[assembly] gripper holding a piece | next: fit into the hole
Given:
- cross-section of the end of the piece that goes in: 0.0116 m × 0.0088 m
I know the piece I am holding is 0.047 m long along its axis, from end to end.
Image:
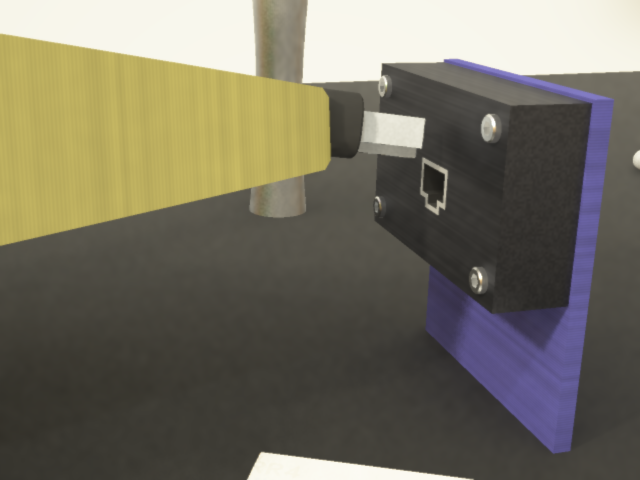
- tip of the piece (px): (415, 133)
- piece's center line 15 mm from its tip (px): (352, 126)
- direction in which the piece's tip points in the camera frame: [0.97, 0.08, 0.24]
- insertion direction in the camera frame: [0.96, -0.07, 0.28]
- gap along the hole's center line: 5.6 mm
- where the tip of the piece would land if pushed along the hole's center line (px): (437, 133)
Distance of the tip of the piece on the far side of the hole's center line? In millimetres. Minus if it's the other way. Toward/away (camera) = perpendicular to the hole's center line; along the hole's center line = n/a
-3.2
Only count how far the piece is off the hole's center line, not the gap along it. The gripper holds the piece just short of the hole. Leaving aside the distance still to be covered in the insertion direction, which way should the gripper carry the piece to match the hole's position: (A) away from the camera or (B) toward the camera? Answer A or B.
A
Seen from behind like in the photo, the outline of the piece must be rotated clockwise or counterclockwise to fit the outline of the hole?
clockwise
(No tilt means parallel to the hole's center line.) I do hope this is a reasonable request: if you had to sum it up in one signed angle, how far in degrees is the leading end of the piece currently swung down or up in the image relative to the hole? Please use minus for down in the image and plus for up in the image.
-8.4°
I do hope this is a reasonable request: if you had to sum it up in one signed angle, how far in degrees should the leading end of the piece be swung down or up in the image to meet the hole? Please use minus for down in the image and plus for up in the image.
+8.4°
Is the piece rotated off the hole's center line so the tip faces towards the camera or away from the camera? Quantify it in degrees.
towards, 2.6 degrees
